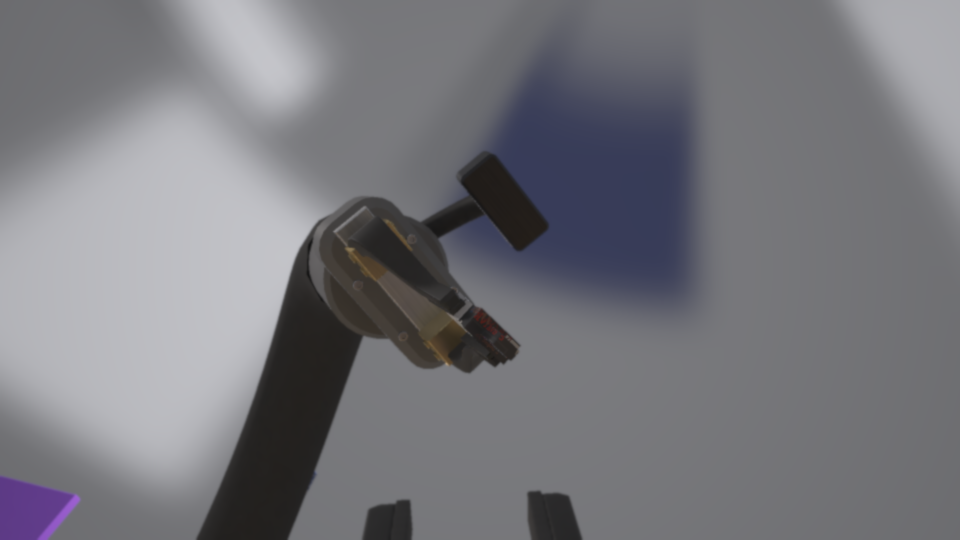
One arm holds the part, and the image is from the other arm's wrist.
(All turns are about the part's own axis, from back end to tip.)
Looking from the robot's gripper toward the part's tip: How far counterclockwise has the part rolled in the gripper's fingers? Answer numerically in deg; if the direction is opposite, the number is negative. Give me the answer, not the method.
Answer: -7
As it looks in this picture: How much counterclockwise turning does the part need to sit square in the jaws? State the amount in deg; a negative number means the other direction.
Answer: -7
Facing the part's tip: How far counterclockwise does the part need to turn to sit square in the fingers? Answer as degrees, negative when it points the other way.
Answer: -7
